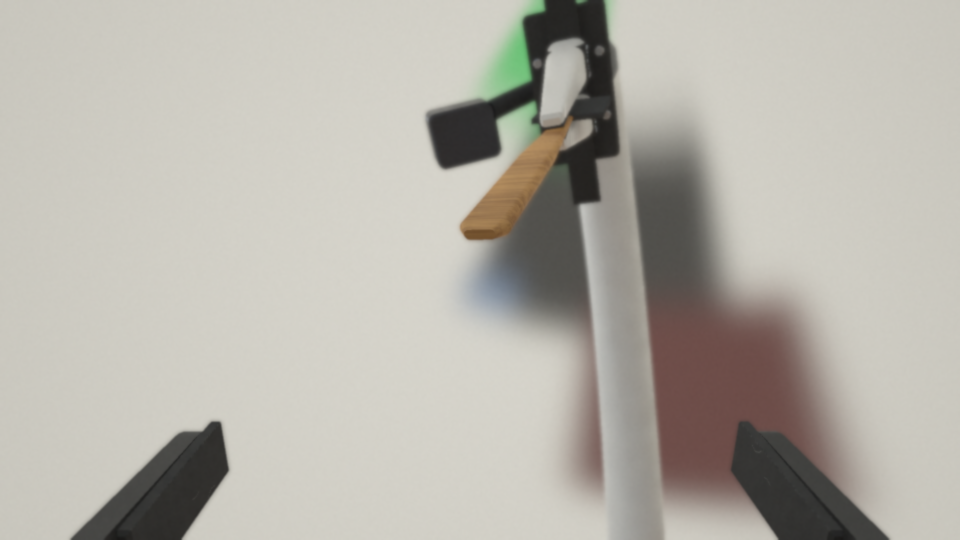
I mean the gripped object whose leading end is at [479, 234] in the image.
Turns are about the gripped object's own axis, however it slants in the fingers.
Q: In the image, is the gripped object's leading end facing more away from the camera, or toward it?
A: Toward

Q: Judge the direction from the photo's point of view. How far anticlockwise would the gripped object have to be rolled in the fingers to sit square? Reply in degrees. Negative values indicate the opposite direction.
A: +4

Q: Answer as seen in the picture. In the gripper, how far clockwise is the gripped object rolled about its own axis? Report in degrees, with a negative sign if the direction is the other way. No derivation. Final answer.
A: +4

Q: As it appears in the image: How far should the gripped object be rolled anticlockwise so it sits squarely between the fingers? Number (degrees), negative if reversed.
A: +4
